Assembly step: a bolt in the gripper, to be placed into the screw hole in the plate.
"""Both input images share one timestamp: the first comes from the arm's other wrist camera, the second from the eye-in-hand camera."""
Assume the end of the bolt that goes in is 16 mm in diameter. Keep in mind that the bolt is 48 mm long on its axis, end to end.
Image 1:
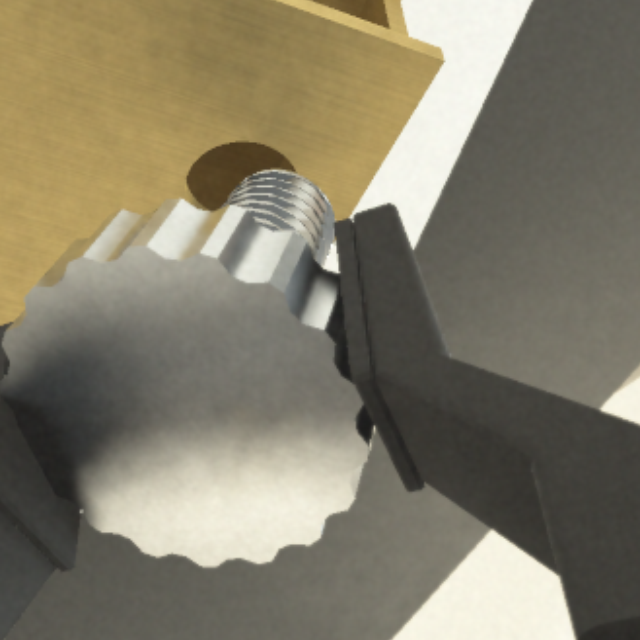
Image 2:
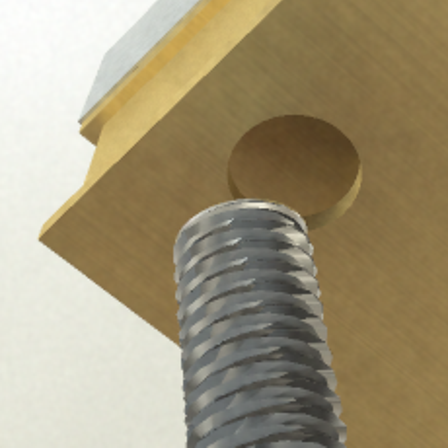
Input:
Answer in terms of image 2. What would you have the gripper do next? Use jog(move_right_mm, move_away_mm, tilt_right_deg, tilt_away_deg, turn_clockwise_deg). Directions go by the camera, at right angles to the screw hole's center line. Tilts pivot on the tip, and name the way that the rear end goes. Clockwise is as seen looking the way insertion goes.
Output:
jog(6.0, -1.4, -9, -19, 0)
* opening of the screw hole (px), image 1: [242, 188]
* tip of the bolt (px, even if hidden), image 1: [280, 220]
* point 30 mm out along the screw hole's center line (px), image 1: [244, 336]
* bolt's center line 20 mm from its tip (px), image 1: [245, 288]
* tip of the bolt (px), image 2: [241, 238]
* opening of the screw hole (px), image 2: [294, 174]
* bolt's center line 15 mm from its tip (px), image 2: [256, 362]
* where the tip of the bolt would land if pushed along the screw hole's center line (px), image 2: [245, 182]
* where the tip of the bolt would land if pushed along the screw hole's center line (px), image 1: [277, 170]

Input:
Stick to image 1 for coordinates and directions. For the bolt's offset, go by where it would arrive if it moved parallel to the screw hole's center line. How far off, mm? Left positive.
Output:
-5 mm

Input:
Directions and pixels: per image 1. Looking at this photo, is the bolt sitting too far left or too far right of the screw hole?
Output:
It's sitting too far right.

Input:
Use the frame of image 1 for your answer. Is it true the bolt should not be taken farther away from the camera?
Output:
No

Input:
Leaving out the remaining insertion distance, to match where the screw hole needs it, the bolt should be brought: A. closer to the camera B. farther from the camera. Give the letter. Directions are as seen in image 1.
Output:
B
